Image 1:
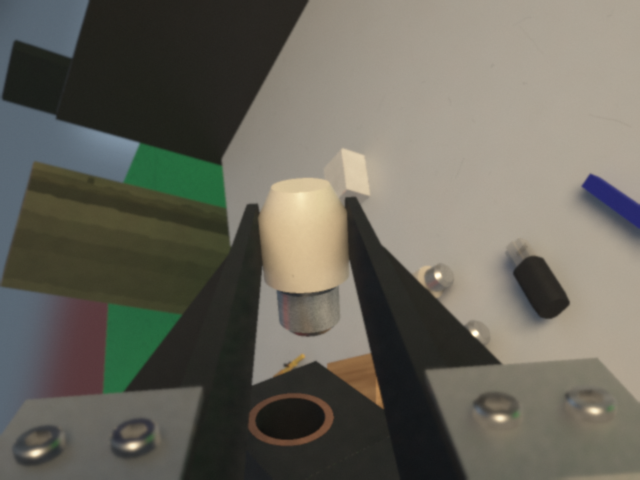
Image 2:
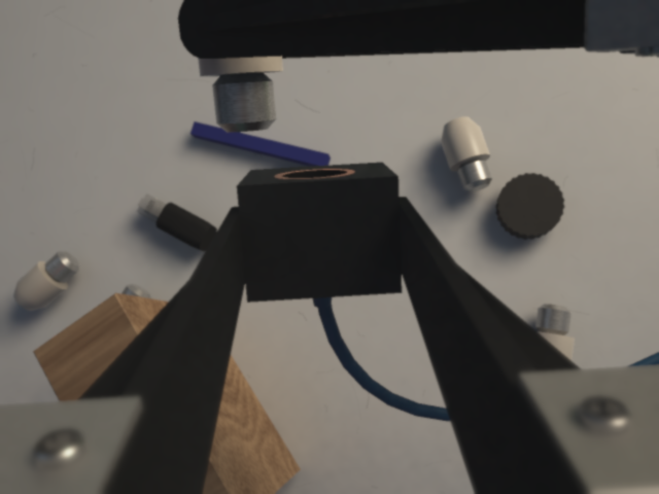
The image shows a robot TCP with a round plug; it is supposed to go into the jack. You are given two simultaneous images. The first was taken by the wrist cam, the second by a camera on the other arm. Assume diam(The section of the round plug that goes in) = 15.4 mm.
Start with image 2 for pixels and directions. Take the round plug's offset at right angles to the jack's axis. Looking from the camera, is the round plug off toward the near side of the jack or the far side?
Far side

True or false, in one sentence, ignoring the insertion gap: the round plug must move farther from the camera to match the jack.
False, it must not move farther from the camera.

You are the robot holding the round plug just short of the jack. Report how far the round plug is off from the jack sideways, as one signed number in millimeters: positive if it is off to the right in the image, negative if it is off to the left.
-15.7 mm

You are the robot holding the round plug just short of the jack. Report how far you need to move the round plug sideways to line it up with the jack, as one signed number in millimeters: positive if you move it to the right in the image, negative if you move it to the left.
+15.7 mm
